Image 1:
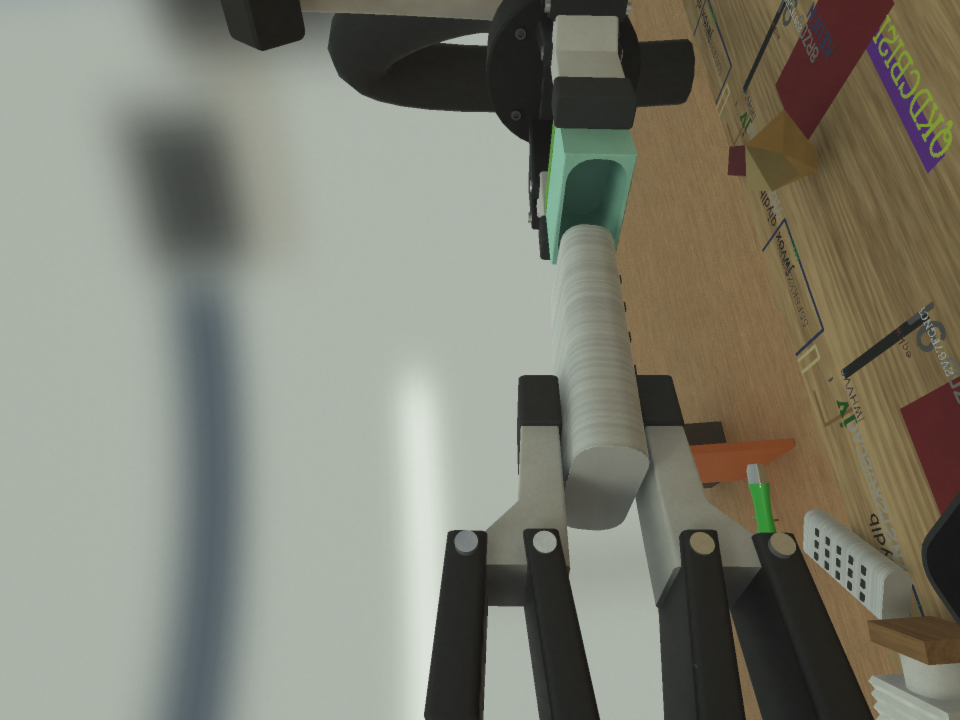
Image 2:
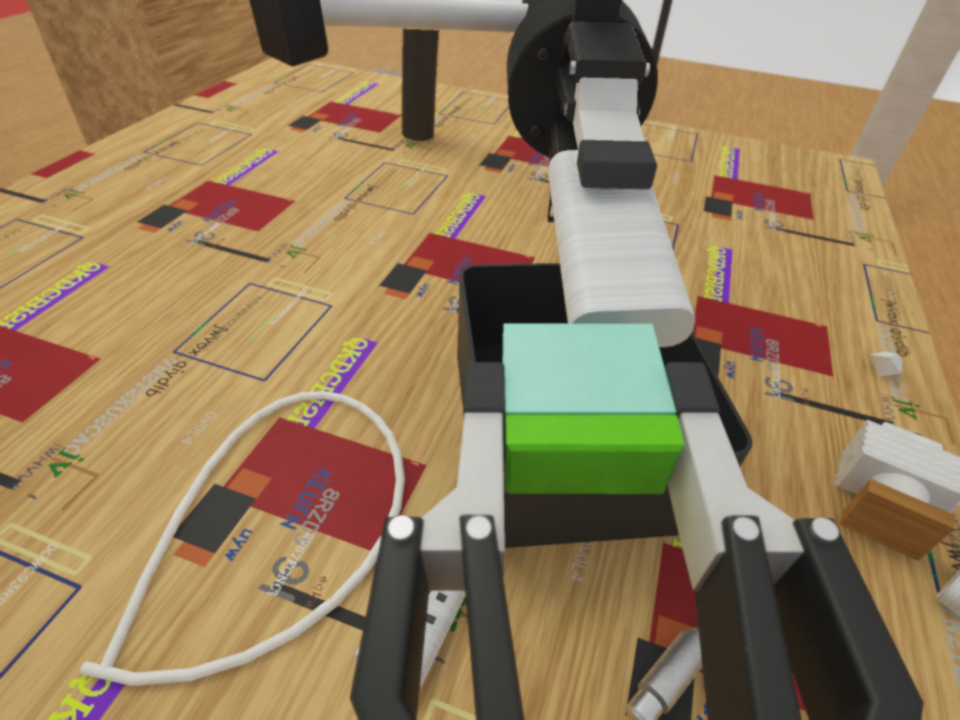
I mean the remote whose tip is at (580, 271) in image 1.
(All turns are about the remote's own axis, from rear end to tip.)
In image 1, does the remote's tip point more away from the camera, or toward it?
Away

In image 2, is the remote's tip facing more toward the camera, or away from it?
Toward

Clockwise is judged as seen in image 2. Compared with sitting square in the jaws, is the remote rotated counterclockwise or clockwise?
Counterclockwise
